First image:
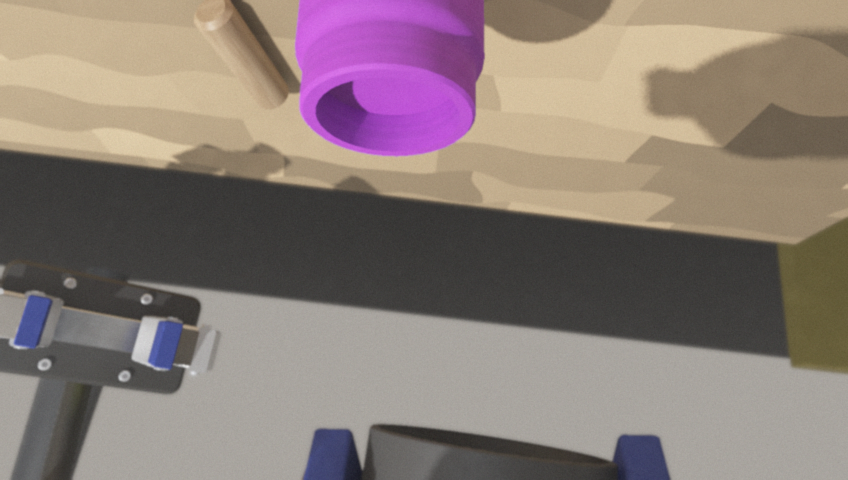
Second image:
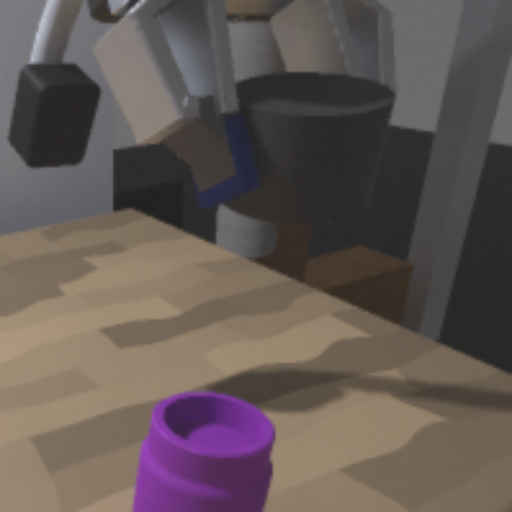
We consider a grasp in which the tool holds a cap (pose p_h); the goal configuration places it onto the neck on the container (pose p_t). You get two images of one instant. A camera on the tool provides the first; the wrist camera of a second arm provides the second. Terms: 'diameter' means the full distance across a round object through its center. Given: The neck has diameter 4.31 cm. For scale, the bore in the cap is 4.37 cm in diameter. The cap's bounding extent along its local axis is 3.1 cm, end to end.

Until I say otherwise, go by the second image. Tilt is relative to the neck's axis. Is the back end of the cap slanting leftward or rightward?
It slants leftward.

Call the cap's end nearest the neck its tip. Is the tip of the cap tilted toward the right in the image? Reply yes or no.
yes

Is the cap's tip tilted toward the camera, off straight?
No.

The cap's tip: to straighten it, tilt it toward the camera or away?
Toward, by 8°.

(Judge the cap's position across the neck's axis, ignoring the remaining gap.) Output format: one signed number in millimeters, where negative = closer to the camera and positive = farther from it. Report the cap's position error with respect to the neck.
22.6

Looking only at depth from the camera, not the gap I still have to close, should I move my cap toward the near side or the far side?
Toward the near side.
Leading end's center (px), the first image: [490, 442]
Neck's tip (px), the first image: [388, 118]
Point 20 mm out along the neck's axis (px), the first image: [384, 194]
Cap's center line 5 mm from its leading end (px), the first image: [487, 469]
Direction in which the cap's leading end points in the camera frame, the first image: [0.14, -0.96, 0.24]
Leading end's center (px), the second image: [290, 195]
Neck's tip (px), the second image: [213, 420]
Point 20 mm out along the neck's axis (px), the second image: [222, 371]
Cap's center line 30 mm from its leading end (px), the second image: [308, 96]
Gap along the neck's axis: 74.7 mm
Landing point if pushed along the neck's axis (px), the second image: [246, 396]
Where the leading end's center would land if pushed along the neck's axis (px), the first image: [485, 101]
